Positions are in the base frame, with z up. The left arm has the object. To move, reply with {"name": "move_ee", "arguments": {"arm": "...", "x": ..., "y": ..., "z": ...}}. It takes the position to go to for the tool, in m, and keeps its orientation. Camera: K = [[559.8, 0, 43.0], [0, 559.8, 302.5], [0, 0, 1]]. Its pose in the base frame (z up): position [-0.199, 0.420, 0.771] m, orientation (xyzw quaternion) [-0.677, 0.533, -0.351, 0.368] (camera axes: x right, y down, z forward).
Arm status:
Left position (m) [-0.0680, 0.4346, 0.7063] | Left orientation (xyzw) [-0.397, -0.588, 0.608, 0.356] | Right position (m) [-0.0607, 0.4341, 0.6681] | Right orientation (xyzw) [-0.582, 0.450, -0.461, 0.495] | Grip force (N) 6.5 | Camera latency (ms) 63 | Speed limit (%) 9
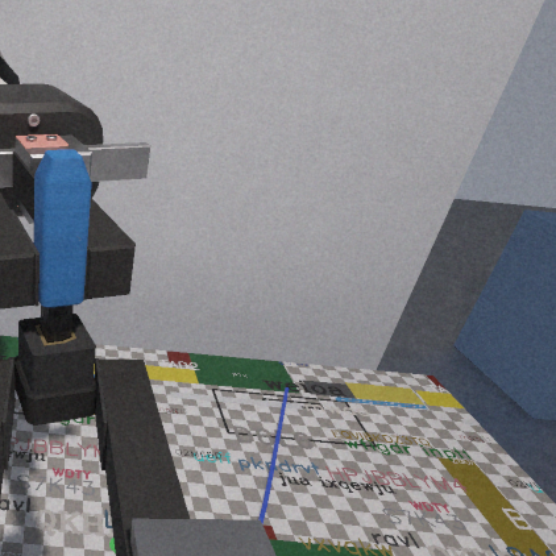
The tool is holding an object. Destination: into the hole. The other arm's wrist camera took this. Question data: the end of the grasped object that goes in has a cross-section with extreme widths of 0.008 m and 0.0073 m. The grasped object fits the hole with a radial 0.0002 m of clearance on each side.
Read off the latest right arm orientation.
[-0.582, 0.450, -0.461, 0.495]
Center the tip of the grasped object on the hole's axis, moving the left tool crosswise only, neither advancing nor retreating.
{"name": "move_ee", "arguments": {"arm": "left", "x": -0.0680, "y": 0.4346, "z": 0.7063}}
